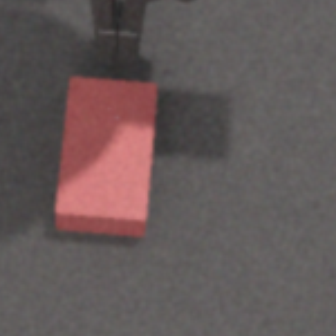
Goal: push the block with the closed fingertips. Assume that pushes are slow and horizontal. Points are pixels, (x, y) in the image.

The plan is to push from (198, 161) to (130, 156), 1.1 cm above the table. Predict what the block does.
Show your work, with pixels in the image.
In the image, it goes mostly left.
The center of mass is at (107, 156).
The push's line passes through the center of mass.
Pushing left, through the center of mass, slides it with almost no turn.
Answer: It slides along with almost no turn.
